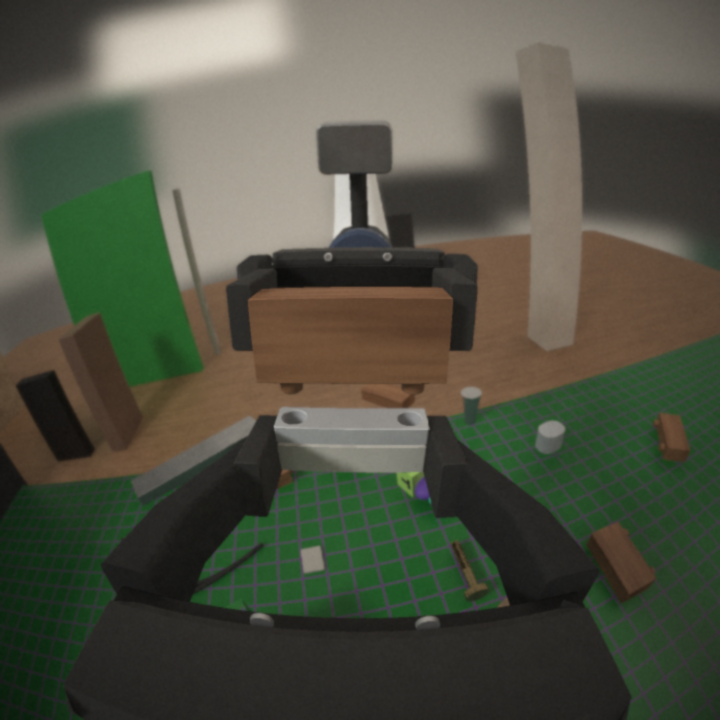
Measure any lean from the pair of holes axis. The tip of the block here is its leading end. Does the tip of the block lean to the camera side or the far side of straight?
It leans to the camera side, by 5°.
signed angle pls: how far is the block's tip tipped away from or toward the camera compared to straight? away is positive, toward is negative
-5°
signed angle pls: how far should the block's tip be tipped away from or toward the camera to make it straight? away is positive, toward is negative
+5°
